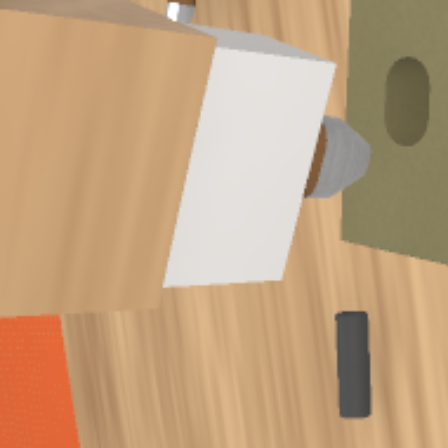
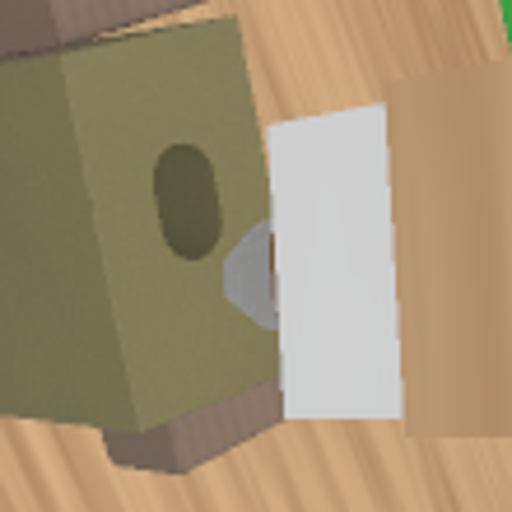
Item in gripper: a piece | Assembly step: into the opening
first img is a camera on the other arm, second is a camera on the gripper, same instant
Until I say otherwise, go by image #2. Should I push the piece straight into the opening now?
No. Tilt the piece's back end 4° toward the bottom of the picture, pivoting on its tip. Turn it 13° anticlockwise, as seen from its back end. Move the piece 7.7 mm toward the top of the picture. Then slide it straight in.
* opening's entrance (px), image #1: (406, 101)
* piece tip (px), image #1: (360, 159)
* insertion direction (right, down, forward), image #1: [0.74, -0.01, 0.67]
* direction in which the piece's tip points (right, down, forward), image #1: [0.75, 0.06, 0.66]
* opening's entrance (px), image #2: (188, 201)
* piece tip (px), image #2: (235, 278)
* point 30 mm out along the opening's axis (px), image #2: (398, 193)
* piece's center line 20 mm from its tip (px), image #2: (371, 265)
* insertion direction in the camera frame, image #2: [-0.68, 0.00, 0.73]
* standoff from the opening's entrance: 6.8 mm
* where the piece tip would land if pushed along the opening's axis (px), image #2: (192, 277)
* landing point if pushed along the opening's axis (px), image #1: (396, 156)
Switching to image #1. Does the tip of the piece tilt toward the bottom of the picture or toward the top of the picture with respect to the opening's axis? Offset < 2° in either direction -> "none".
down
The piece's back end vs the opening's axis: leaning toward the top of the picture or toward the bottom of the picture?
up
